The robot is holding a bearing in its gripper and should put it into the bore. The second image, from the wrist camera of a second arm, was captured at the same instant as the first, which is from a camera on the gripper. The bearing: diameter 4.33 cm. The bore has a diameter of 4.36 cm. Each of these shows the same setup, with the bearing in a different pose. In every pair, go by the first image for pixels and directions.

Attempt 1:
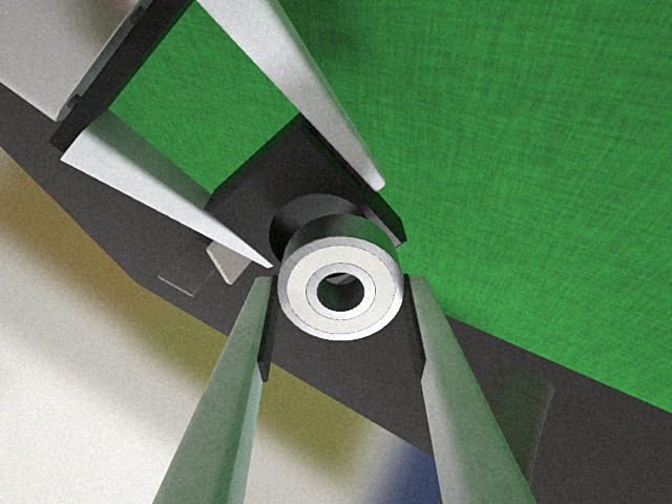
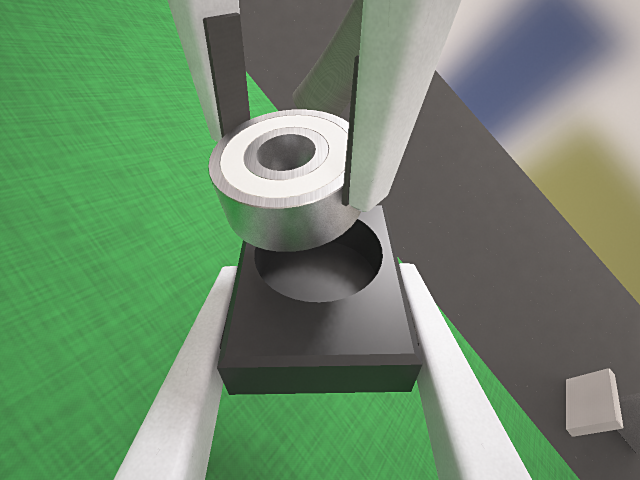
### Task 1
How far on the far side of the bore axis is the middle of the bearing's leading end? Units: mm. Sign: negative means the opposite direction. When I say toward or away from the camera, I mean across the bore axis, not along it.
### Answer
-2
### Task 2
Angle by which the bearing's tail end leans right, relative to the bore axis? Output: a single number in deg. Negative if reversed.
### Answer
-1

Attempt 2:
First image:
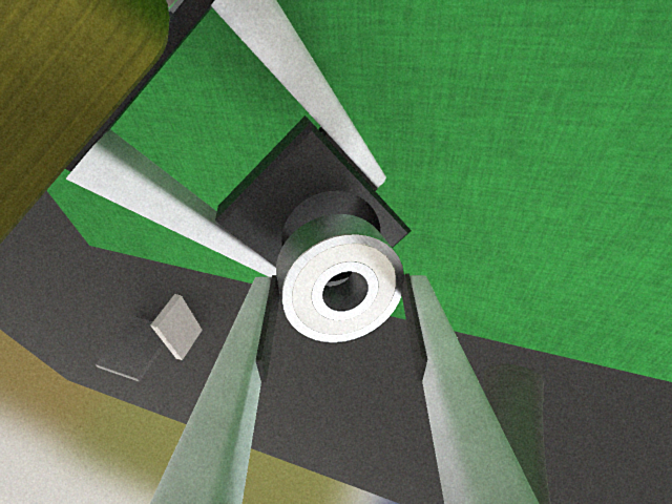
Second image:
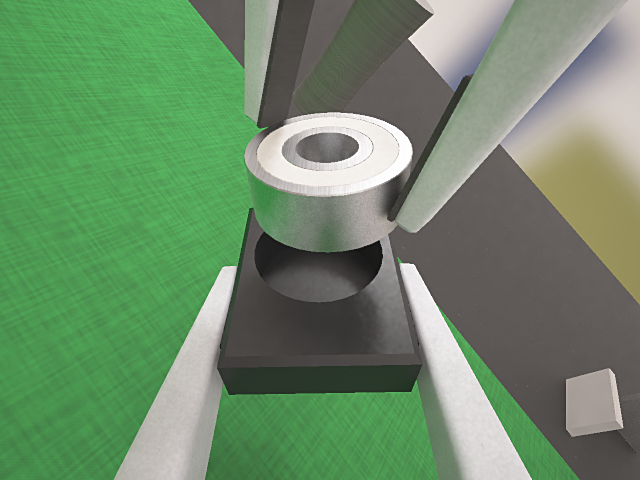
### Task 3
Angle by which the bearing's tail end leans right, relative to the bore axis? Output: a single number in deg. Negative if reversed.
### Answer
3

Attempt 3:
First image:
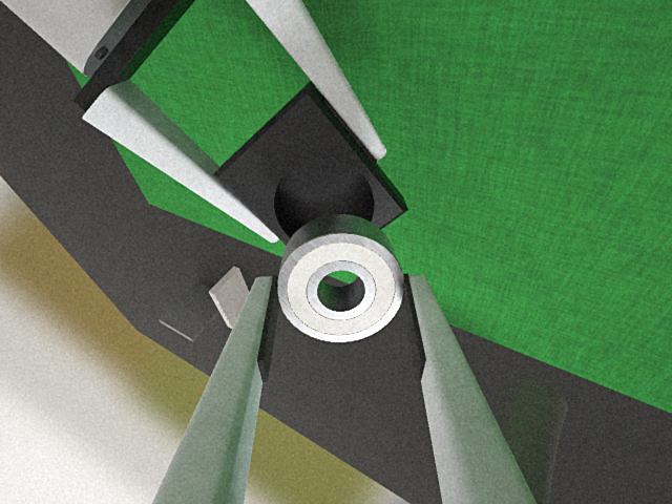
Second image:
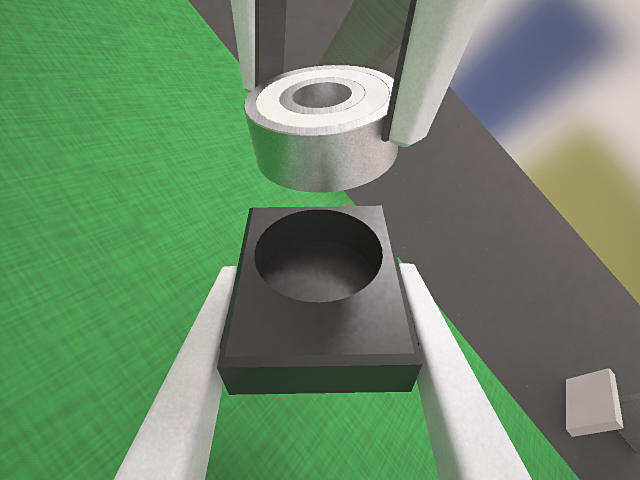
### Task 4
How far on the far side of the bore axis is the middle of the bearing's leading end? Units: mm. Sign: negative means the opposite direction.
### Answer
12
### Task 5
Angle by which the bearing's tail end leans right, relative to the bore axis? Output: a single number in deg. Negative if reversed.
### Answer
2

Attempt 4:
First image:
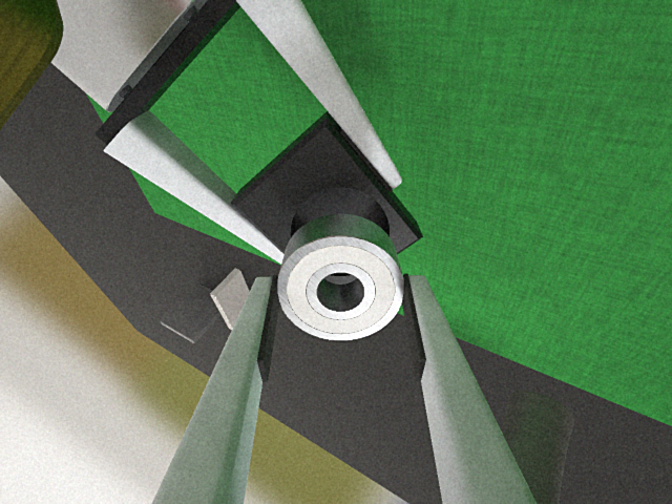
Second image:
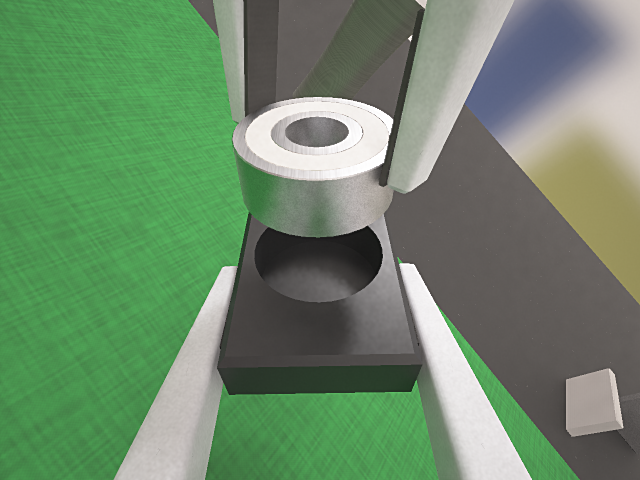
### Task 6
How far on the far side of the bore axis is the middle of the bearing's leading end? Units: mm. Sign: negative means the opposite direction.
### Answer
0
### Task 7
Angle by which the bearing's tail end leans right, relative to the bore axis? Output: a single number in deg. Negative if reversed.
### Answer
0
